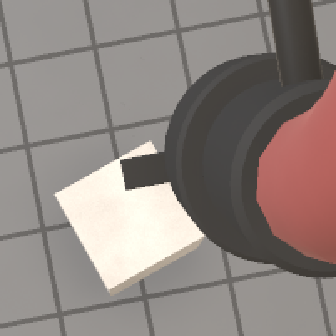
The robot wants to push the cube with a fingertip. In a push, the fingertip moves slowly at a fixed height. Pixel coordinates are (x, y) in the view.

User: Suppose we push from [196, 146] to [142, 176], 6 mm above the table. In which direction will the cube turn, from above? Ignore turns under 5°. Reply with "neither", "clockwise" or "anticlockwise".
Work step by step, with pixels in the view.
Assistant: In the view, it goes mostly left.
The center of mass is at [129, 222]. Projected to the push's height, it's at [129, 228].
The push's line passes above the center of mass.
Pushing left, above the center of mass, turns it counterclockwise.
Answer: anticlockwise
